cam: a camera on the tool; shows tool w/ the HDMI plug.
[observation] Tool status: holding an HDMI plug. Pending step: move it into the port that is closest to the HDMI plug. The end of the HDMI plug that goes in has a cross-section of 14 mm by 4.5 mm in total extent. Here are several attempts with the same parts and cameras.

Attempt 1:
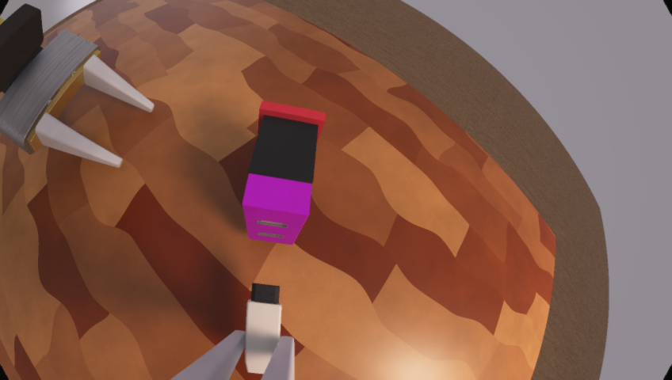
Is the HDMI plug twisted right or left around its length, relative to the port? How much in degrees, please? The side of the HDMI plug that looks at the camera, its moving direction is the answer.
left, 2°

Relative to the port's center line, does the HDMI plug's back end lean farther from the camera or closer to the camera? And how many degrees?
farther, 8°

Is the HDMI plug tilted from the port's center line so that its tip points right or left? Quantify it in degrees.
0°

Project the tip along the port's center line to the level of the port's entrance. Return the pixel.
(271, 232)

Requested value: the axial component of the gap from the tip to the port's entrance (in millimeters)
27.9 mm

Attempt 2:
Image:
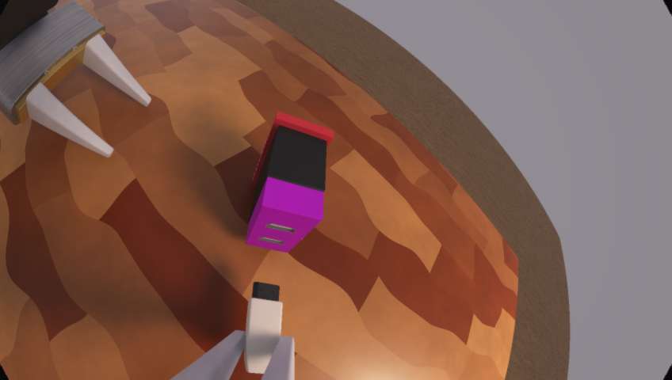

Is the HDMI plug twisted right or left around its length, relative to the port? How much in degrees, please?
0°

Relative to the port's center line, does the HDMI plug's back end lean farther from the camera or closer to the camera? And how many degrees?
0°

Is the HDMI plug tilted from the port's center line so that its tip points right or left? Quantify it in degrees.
0°

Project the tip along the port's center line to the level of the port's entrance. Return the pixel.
(271, 240)

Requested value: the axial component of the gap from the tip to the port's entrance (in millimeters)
25.0 mm

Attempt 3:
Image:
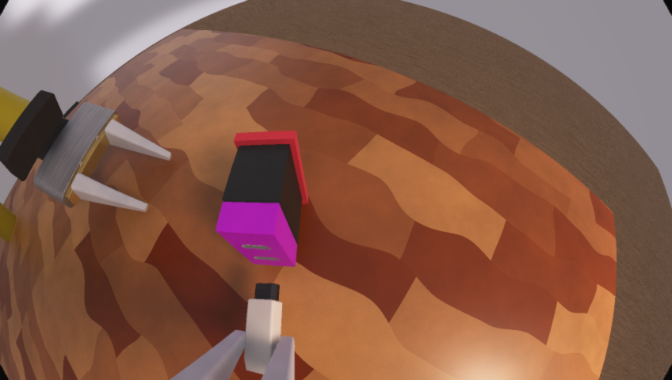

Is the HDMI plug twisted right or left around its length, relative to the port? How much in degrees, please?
left, 21°

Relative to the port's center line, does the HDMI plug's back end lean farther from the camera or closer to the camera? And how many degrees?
closer, 1°

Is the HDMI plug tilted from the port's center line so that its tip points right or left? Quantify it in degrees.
0°

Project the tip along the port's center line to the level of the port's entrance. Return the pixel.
(269, 256)

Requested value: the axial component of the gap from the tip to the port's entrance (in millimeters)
15.3 mm

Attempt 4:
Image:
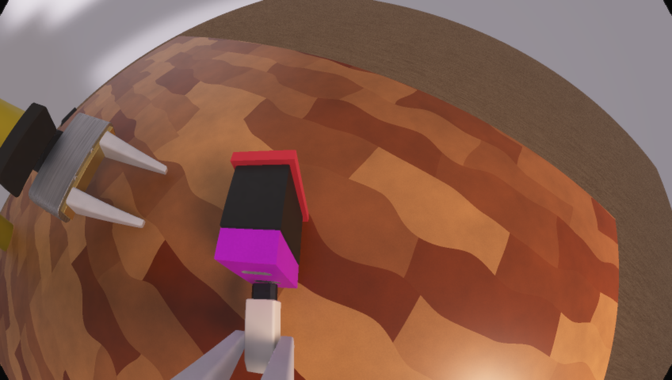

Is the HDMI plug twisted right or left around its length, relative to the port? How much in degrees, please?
left, 11°

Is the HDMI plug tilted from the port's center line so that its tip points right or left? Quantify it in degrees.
left, 2°

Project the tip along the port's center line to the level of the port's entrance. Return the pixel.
(264, 280)

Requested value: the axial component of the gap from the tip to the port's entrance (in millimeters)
2.1 mm

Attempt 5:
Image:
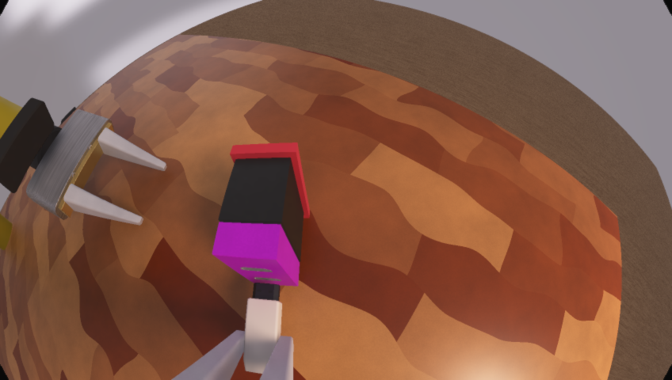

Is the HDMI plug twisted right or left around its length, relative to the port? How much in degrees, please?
0°

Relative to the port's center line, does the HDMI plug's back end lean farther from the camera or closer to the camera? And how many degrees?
0°

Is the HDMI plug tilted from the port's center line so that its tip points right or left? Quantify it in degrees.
0°

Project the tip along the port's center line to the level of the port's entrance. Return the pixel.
(267, 279)

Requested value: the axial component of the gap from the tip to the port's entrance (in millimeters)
2.7 mm

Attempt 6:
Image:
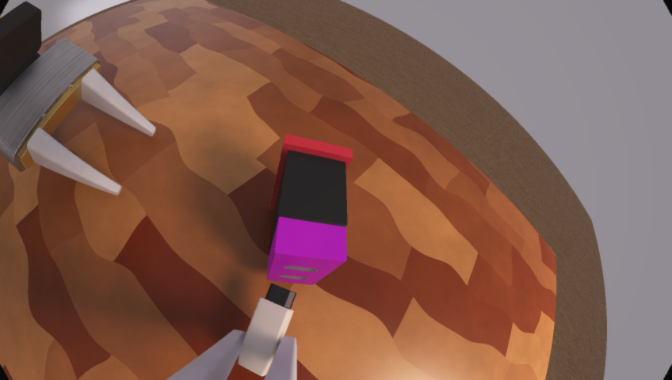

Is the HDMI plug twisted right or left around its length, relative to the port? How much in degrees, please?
left, 25°

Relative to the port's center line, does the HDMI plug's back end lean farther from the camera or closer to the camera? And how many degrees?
farther, 9°

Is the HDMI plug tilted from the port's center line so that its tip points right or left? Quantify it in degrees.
right, 17°

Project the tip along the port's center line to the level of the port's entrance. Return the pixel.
(284, 276)

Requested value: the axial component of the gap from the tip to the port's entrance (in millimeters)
6.0 mm
